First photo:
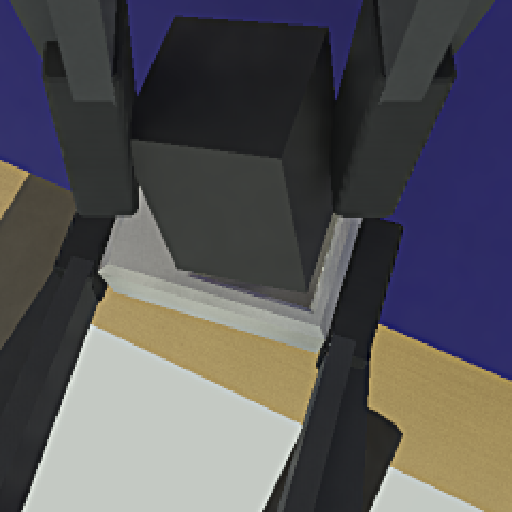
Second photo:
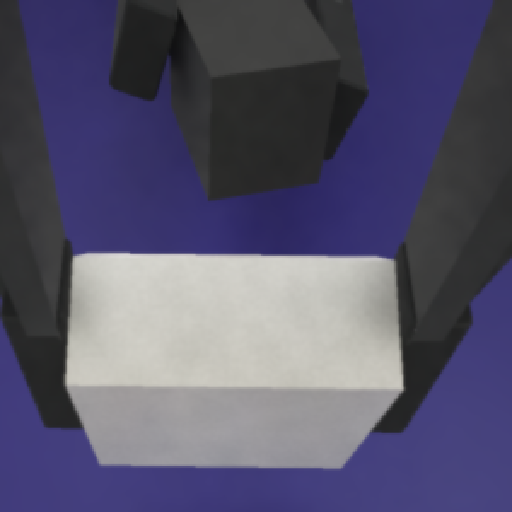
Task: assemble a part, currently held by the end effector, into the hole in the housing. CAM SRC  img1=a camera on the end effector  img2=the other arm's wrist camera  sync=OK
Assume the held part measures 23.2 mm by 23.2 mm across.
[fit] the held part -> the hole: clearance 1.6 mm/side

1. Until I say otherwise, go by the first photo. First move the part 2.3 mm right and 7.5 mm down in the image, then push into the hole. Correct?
No. That move goes the wrong way. Tilt the part's rear end 9 degrees right and 19 degrees down in the image, pivoting on its leading end. Move the part 2.3 mm right and 7.5 mm up in the image. Then slide it straight in.
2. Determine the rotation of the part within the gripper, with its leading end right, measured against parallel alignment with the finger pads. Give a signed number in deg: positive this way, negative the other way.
13
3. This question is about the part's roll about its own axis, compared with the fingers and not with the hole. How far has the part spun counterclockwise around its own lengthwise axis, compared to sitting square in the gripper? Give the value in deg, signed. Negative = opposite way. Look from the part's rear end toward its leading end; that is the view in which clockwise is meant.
-19
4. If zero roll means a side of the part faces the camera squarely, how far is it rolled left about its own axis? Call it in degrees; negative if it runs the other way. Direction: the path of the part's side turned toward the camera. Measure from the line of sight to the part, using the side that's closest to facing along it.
29
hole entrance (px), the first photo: (269, 231)
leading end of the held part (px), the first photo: (260, 224)
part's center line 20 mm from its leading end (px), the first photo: (241, 149)
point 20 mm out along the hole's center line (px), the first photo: (271, 202)
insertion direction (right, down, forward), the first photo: [0.07, 0.17, 0.98]
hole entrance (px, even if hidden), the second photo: (266, 310)
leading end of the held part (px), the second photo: (270, 135)
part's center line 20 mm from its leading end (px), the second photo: (241, 77)
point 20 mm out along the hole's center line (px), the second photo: (265, 217)
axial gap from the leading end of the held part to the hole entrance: 31.4 mm
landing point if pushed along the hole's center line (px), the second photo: (272, 286)
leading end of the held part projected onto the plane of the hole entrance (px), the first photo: (258, 266)
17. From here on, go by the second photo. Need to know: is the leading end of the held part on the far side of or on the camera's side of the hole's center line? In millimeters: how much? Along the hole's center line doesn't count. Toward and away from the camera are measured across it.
7.8 mm to the camera's side
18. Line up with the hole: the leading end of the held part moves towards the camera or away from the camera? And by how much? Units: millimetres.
7.8 mm away
